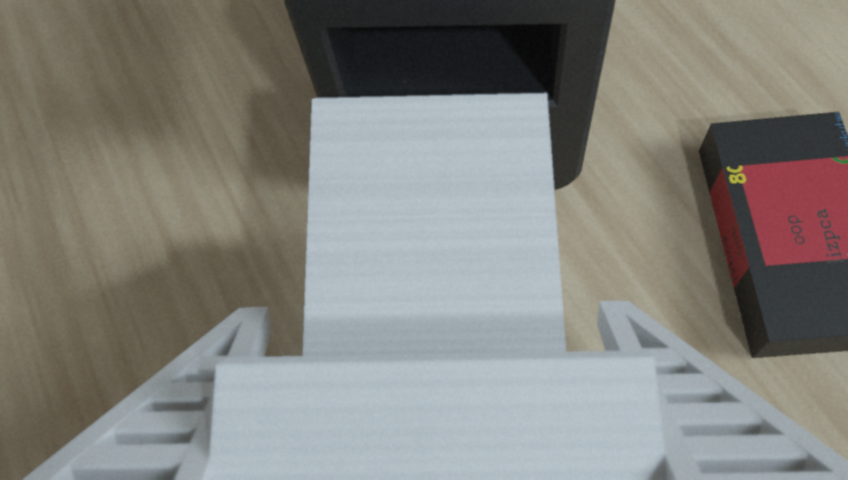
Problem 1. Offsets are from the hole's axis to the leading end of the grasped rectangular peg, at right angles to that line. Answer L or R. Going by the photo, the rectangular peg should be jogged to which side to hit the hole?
R
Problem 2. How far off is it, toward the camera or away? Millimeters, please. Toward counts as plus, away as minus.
+2 mm
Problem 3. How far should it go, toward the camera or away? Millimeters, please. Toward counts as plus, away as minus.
-2 mm
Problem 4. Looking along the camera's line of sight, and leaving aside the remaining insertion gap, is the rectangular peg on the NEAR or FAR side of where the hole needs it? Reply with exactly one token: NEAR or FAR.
NEAR
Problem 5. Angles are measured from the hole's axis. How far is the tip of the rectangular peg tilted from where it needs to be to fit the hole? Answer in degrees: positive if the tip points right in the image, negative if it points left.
-4°
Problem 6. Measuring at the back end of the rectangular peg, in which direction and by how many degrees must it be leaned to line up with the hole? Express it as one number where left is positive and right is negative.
+4°
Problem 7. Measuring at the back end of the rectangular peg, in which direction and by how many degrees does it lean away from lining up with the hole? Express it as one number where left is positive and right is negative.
-4°
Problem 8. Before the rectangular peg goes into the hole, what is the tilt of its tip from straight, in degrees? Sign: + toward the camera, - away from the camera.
+7°
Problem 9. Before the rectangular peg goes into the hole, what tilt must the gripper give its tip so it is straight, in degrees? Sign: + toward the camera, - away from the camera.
-7°
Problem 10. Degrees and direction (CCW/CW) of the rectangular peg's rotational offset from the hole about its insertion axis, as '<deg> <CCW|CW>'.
4 CW
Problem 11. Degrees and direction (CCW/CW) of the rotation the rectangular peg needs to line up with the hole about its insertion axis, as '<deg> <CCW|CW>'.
4 CCW
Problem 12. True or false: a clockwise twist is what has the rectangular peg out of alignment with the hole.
True
